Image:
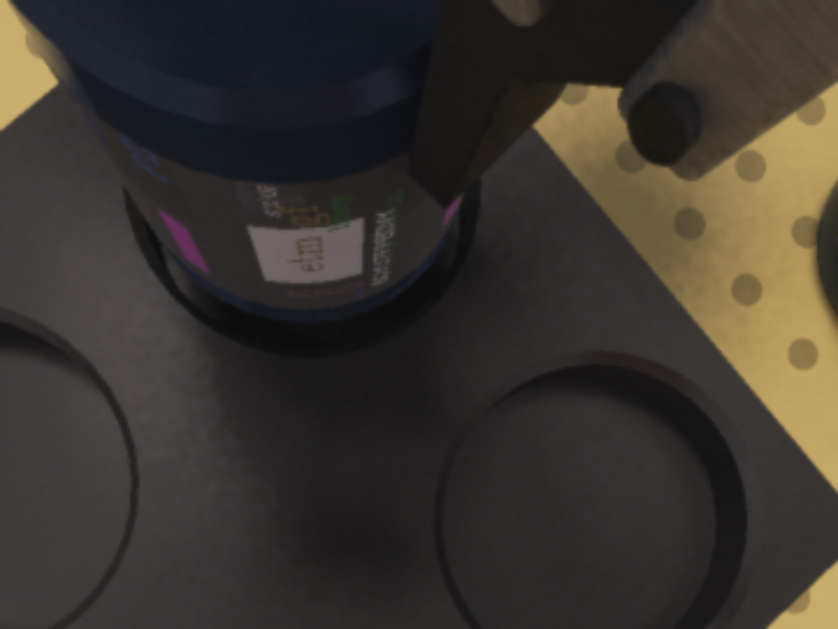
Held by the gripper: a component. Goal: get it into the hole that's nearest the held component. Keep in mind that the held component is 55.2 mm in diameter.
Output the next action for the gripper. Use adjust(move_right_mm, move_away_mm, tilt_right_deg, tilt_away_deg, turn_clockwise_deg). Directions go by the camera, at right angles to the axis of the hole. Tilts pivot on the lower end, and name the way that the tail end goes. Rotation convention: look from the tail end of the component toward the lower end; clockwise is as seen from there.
adjust(0.1, 0.3, 0, 0, 0)
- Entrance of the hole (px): (305, 179)
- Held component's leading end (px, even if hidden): (303, 165)
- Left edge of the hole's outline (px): (135, 194)
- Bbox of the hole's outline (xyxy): [134, 11, 469, 346]
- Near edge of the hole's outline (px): (328, 345)
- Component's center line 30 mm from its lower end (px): (284, 33)
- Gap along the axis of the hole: 5 mm
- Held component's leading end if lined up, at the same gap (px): (303, 163)
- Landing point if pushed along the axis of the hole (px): (305, 181)
